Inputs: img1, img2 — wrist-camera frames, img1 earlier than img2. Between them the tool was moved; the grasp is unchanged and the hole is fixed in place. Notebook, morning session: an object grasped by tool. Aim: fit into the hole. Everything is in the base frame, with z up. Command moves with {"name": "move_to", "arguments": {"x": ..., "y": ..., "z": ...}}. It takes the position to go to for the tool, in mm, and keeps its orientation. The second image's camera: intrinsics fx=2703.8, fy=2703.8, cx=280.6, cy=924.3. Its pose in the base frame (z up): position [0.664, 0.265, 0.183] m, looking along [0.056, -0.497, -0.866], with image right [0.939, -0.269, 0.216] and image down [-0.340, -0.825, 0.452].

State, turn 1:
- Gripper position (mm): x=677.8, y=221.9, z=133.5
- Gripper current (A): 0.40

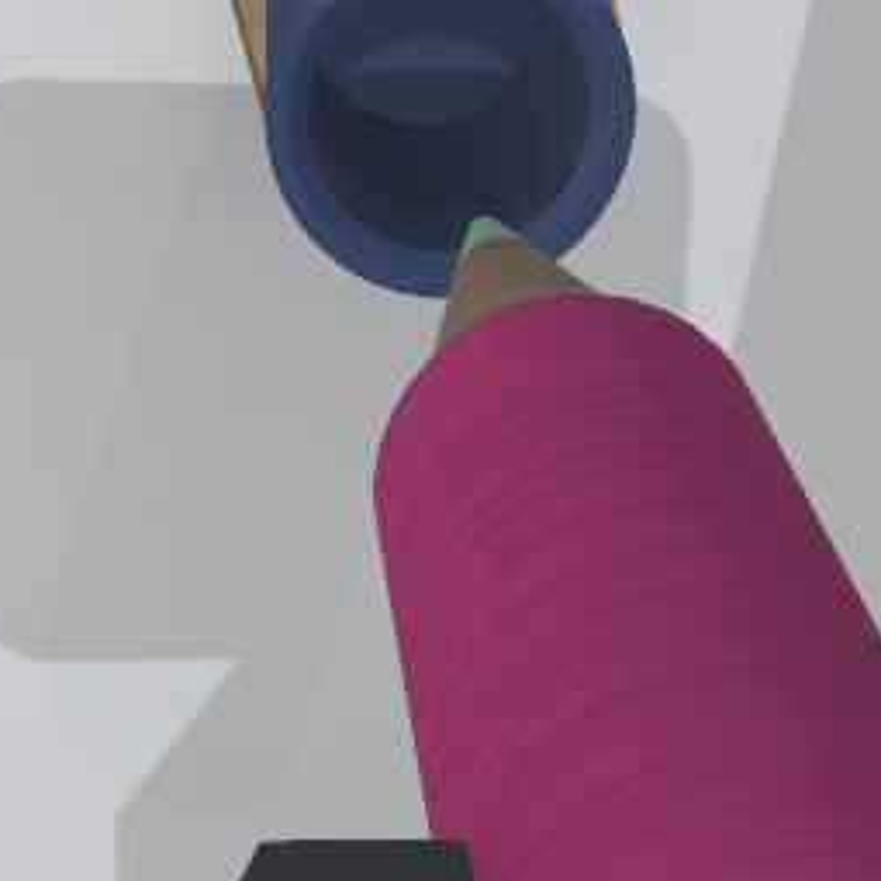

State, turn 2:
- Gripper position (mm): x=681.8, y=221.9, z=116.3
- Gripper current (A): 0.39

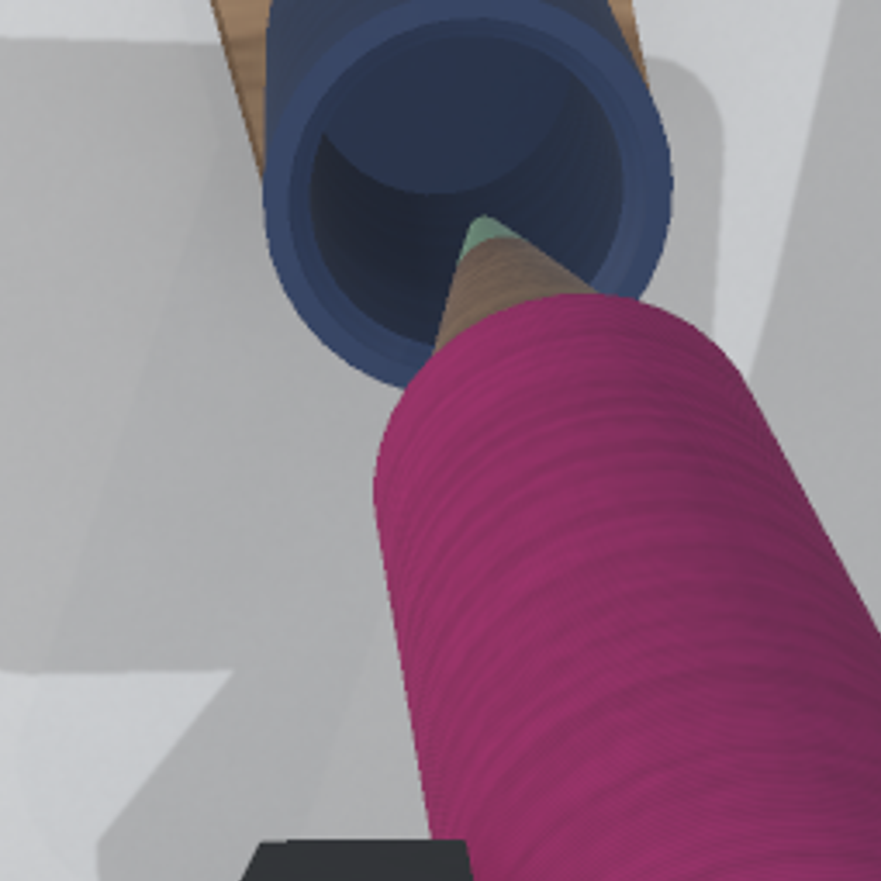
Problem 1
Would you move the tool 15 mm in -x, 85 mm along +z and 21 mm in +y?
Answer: {"name": "move_to", "arguments": {"x": 666.8, "y": 242.9, "z": 201.3}}
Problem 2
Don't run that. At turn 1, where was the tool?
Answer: x=677.8, y=221.9, z=133.5
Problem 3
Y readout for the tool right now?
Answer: 221.9
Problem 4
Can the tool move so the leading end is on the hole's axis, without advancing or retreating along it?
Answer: {"name": "move_to", "arguments": {"x": 681.3, "y": 222.5, "z": 116.2}}
